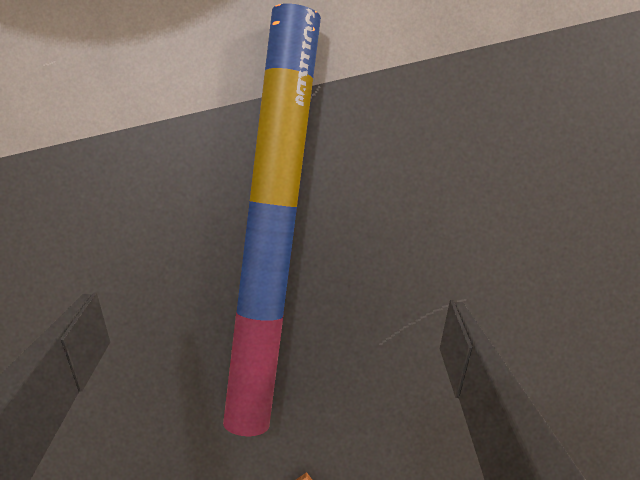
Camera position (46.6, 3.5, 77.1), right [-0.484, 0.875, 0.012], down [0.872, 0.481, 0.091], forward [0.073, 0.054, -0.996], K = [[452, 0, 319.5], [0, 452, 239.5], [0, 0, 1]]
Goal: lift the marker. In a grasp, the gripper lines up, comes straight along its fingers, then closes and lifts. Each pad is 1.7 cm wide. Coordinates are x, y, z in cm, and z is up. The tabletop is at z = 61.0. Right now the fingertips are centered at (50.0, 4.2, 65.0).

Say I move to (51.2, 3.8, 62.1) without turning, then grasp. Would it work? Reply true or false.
true

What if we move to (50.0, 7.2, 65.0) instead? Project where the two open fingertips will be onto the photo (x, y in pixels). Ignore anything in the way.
(201, 368) and (536, 375)

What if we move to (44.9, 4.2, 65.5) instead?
(185, 149) and (550, 159)

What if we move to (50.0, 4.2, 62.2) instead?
(142, 296) and (420, 301)

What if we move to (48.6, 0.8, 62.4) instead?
(67, 209) and (354, 215)

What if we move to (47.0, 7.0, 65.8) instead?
(243, 277) and (606, 285)

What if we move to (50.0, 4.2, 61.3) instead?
(152, 290) and (414, 296)
